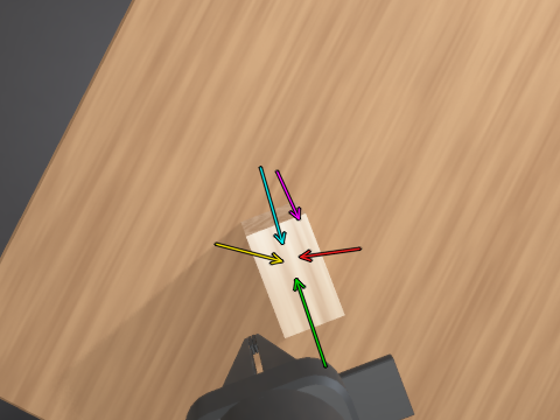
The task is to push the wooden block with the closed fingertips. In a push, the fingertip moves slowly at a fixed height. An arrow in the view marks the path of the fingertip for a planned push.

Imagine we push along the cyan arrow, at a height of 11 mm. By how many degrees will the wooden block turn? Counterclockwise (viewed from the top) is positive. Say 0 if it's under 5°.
0
